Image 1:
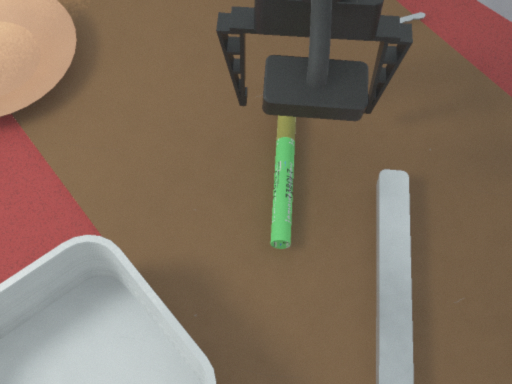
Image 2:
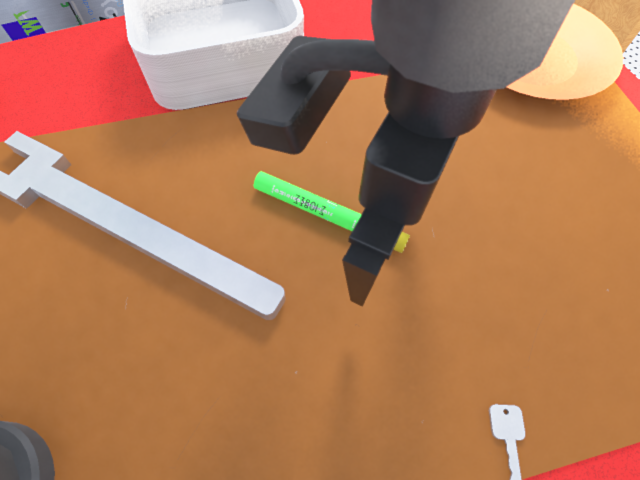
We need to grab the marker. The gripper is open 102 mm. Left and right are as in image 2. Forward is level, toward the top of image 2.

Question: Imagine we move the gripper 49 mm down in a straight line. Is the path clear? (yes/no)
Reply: no
